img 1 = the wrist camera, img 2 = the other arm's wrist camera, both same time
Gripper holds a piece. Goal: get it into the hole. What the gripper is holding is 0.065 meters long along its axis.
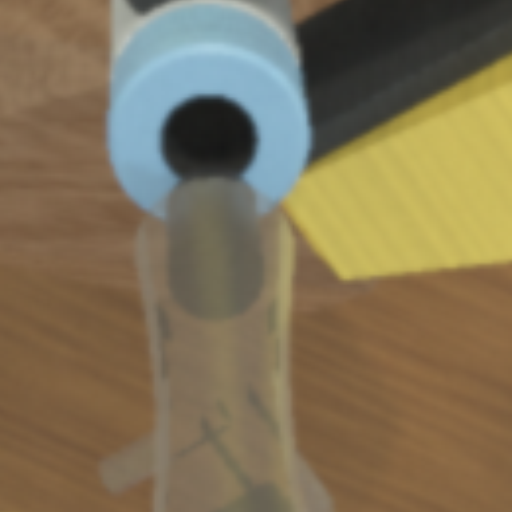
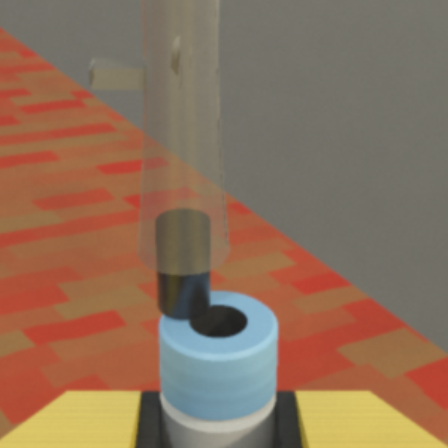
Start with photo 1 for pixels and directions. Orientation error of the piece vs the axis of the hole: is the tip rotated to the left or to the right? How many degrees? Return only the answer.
0°
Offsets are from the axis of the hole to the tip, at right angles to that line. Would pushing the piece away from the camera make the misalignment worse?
Yes
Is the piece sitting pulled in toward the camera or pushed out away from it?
Pushed out away from the camera, 4 mm.
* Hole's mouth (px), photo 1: [208, 140]
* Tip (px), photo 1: [211, 207]
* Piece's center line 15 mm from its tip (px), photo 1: [219, 331]
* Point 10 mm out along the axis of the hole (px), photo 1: [213, 216]
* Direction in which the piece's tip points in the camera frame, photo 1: [-0.02, -0.27, 0.96]
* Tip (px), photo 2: [183, 305]
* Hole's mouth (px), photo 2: [218, 321]
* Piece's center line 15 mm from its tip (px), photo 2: [182, 156]
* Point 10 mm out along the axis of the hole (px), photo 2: [218, 222]
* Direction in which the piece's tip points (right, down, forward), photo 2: [0.00, 0.92, 0.40]
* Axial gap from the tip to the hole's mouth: 0 mm
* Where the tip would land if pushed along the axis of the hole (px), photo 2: [184, 309]
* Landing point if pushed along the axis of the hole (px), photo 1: [211, 204]
